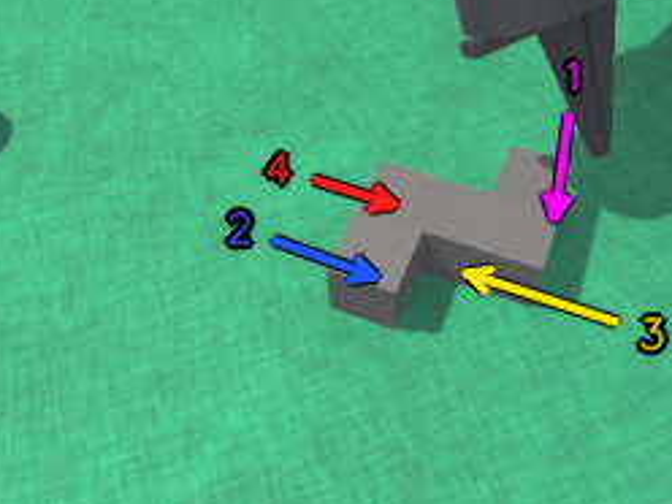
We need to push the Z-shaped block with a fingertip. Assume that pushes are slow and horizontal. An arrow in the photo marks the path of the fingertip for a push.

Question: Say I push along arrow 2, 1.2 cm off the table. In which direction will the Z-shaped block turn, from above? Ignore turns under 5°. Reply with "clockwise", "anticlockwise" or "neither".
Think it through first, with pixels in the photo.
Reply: The push goes from (275, 240) to (374, 276).
In the photo, it goes mostly right.
The center of mass is at (455, 233).
The push's line passes below the center of mass.
Pushing right, below the center of mass, turns it counterclockwise.
Answer: anticlockwise
